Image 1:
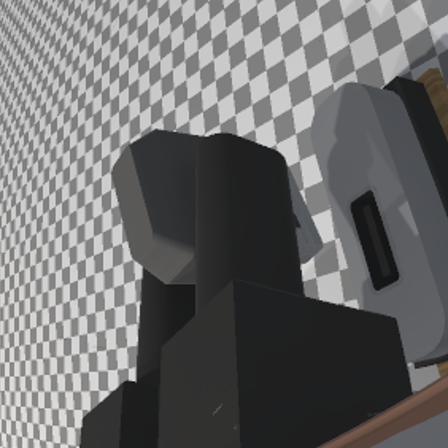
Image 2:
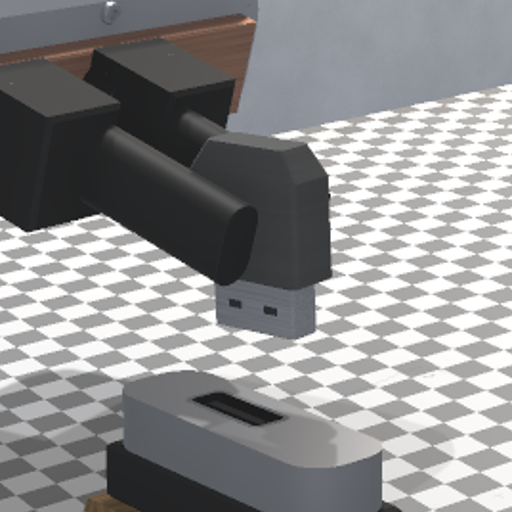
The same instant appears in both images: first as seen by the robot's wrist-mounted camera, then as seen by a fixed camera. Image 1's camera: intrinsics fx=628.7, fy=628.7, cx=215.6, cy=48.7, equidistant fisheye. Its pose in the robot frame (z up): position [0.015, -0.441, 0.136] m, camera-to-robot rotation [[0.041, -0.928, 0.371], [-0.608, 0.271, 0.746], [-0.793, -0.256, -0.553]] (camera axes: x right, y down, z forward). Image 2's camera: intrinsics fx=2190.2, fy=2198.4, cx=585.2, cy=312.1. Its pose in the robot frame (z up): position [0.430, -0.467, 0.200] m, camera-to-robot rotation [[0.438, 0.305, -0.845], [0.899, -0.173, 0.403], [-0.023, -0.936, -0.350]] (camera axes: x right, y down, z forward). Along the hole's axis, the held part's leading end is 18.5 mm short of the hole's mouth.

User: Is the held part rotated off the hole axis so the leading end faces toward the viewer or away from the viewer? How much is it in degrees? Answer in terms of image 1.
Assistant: 2° away
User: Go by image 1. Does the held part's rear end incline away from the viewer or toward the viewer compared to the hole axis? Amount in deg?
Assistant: 2° toward
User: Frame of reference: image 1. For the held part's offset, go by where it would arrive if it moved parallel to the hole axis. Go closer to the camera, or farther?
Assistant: Closer.
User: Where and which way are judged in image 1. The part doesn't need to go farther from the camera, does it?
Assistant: No, it doesn't.
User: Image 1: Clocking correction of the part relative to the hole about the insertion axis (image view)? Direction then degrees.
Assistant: CW 10 deg
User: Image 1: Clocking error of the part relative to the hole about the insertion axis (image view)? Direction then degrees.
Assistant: CCW 10 deg
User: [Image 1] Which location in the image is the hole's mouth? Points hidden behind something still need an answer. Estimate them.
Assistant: (373, 240)
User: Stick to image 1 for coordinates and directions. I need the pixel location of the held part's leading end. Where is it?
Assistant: (296, 213)
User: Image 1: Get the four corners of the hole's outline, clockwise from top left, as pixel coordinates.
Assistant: (348, 204), (371, 188), (400, 278), (375, 292)
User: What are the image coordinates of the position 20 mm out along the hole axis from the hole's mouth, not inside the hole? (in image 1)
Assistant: (304, 238)
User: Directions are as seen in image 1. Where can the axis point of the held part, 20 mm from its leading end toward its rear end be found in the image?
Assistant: (216, 208)
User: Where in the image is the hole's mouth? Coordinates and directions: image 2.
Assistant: (237, 408)
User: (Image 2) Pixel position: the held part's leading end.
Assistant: (266, 327)
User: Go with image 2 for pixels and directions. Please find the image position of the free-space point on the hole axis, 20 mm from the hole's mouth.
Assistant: (236, 315)
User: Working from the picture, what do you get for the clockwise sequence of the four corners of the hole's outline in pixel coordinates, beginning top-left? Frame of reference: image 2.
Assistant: (189, 399), (219, 391), (286, 418), (255, 427)
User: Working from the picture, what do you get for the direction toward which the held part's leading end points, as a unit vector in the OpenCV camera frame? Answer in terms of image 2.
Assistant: [0.00, 0.96, 0.29]
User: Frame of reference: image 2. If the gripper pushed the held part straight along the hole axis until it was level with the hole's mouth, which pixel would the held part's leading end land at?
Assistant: (266, 414)
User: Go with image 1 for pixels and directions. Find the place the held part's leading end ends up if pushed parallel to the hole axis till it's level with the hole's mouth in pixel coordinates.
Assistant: (358, 216)
